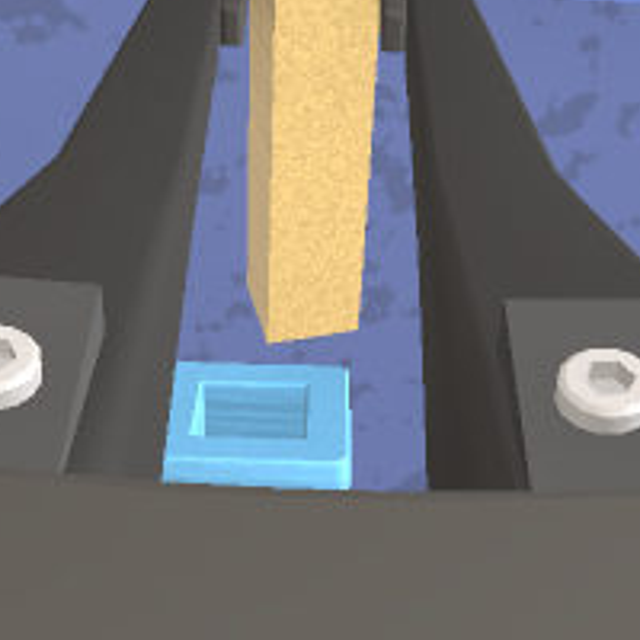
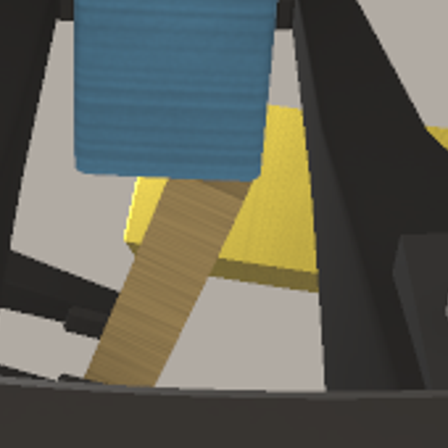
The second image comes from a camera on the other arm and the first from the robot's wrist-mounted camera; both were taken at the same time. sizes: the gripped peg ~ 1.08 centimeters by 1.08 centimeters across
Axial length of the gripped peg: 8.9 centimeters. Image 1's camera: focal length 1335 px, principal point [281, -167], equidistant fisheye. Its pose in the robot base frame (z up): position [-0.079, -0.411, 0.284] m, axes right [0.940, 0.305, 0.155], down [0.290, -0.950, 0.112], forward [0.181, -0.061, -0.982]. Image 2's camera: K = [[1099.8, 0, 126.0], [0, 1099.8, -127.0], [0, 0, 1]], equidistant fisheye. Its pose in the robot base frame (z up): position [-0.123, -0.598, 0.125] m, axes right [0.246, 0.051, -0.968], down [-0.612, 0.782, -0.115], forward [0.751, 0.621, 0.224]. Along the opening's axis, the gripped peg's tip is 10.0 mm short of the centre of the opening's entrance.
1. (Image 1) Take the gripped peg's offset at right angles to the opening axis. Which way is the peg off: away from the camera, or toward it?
away
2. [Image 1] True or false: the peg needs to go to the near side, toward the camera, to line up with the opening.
True
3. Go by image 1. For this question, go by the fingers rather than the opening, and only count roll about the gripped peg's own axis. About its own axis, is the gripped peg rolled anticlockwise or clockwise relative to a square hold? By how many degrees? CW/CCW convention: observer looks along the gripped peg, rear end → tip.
Anticlockwise, 16 degrees
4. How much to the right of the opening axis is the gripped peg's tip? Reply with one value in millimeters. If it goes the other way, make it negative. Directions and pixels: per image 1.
6
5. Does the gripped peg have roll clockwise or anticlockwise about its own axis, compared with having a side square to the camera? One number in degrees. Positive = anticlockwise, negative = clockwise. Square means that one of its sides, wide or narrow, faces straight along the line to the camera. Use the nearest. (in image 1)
16
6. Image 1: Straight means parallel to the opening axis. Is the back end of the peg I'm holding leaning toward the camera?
Yes.
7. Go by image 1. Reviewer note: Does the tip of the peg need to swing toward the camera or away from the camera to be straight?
The tip needs to swing 15° toward the camera.
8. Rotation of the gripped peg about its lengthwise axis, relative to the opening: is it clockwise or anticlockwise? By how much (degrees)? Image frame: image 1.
Anticlockwise, 16 degrees
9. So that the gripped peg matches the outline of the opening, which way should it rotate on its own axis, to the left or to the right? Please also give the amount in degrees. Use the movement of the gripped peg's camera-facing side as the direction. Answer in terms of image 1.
Left, 16 degrees
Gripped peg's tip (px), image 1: [301, 309]
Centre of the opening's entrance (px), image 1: [251, 408]
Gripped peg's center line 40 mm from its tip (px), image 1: [312, 19]
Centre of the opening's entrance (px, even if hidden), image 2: [169, 127]
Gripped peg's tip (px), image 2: [217, 166]
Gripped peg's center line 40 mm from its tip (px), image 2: [135, 348]
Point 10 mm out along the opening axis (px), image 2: [166, 187]
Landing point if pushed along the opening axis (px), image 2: [222, 106]
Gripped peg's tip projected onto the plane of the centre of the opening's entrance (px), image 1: [300, 381]
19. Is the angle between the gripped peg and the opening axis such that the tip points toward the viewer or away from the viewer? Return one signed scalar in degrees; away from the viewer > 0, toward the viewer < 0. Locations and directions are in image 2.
-1
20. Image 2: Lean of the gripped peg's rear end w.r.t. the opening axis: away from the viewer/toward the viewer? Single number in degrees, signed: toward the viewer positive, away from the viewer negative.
-1
